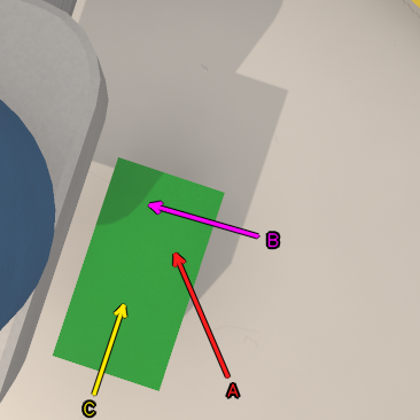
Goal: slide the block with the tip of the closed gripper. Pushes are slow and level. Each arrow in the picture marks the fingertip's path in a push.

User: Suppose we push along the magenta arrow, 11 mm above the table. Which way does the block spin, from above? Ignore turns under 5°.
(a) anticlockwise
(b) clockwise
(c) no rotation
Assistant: a
